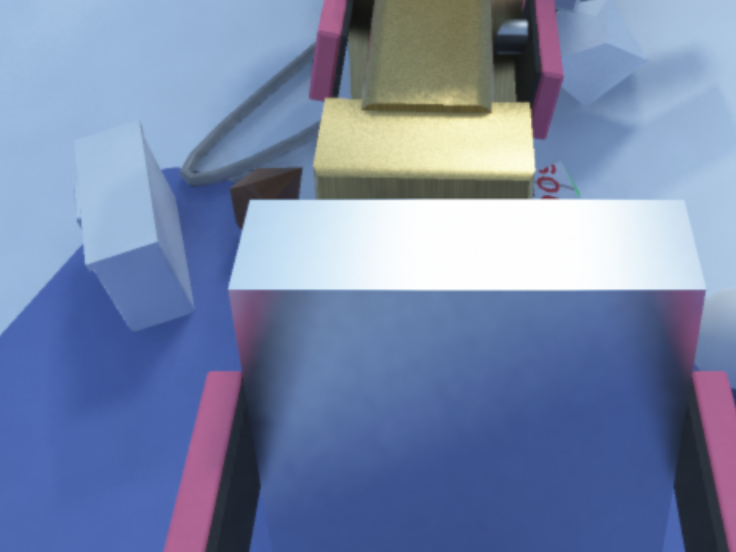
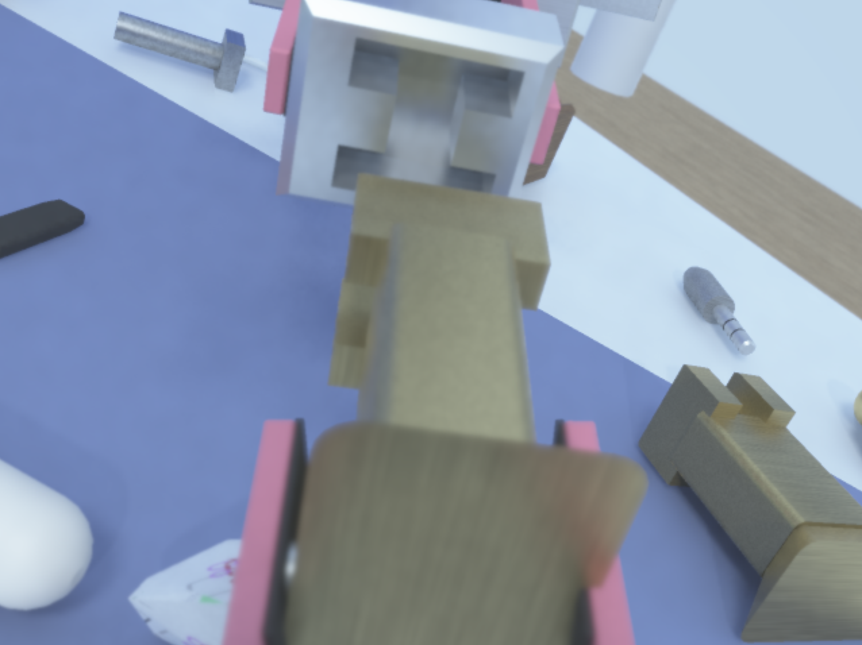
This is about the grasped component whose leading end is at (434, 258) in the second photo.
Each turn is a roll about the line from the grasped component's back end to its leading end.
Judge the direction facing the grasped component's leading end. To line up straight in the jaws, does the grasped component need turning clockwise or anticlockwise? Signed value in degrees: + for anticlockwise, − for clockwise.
-10
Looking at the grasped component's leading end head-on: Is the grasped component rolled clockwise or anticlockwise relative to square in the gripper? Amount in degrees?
anticlockwise, 10 deg
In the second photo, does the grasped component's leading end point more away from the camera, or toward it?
away
